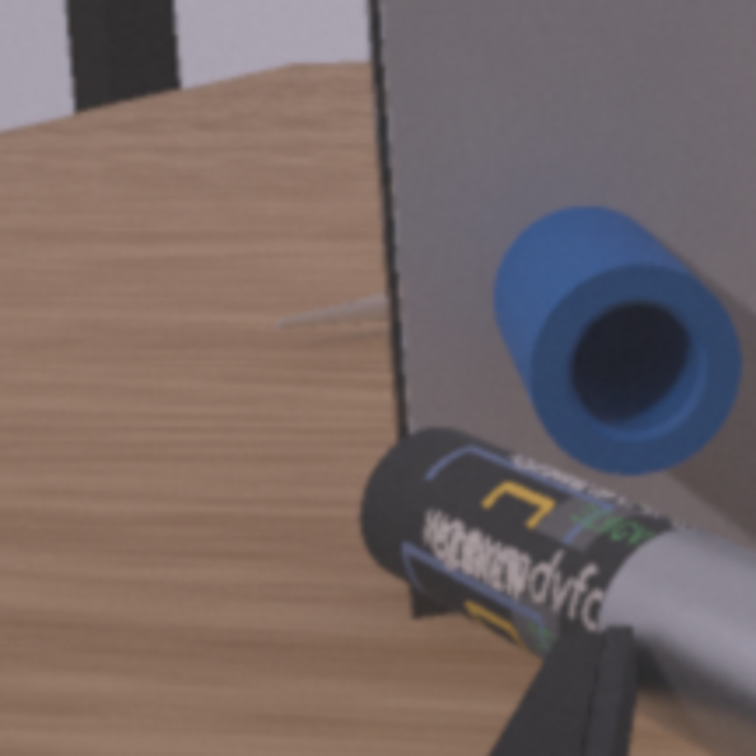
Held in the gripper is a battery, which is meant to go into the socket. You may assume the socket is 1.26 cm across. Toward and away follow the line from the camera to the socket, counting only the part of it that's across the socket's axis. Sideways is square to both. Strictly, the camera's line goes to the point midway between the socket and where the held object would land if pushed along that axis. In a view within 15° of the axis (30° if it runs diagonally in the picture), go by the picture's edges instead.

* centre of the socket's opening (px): [637, 370]
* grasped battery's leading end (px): [426, 501]
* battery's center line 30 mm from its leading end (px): [694, 632]
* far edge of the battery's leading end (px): [451, 562]
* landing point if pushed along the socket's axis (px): [394, 339]
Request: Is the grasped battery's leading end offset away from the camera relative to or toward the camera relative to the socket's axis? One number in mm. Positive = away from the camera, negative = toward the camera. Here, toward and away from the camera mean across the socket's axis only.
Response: -13.3
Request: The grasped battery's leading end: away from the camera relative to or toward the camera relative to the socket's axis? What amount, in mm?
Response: toward, 13.3 mm
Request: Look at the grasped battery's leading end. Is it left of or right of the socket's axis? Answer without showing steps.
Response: left
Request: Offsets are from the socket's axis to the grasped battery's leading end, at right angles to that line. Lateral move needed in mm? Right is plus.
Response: 19.5 mm
